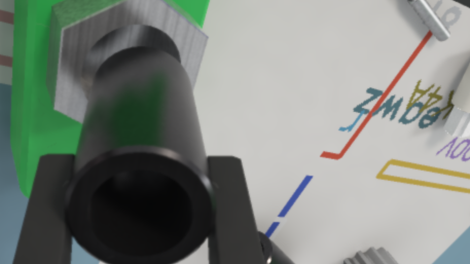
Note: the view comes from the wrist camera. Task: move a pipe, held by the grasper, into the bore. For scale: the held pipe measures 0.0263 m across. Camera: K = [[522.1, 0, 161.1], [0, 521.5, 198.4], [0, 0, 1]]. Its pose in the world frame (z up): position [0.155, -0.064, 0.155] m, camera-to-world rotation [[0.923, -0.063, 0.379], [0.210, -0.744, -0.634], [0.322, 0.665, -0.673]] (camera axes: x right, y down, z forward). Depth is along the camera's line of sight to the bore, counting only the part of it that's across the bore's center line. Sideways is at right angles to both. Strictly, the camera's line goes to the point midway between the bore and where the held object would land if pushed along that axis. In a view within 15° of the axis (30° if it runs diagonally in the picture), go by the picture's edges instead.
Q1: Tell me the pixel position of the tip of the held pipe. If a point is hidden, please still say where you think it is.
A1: (141, 96)

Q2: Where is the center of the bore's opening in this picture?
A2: (132, 74)

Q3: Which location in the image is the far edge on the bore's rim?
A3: (152, 109)

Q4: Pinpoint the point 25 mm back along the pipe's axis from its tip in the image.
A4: (141, 140)

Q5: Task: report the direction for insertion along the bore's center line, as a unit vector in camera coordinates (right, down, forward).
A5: [-0.32, -0.67, 0.67]

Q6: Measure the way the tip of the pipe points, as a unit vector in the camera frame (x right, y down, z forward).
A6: [-0.03, -0.54, 0.84]

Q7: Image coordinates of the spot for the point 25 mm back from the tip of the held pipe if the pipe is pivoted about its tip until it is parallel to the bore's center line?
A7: (174, 155)

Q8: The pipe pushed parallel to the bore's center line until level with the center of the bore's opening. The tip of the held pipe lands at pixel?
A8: (134, 84)

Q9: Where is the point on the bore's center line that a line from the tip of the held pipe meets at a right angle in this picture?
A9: (139, 86)

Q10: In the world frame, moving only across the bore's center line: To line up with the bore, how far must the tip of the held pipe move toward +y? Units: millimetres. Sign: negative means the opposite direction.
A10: +3.0

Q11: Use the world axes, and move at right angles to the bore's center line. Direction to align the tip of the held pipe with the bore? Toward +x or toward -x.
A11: -x

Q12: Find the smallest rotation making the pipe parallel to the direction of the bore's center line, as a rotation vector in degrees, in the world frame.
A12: [8, 19, 0]

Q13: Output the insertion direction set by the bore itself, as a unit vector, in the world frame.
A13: [0.00, 0.00, -1.00]

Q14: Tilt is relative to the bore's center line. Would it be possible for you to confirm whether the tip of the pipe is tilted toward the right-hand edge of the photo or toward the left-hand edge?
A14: It is tilted toward the right-hand edge.

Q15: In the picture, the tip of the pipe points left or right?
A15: right

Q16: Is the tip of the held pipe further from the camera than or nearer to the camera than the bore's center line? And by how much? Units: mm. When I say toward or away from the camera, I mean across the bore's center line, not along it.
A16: 3.2 mm further

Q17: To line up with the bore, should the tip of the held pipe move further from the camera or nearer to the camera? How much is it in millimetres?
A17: 3.2 mm nearer

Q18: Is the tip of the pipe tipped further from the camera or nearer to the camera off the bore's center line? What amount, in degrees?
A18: 18° further
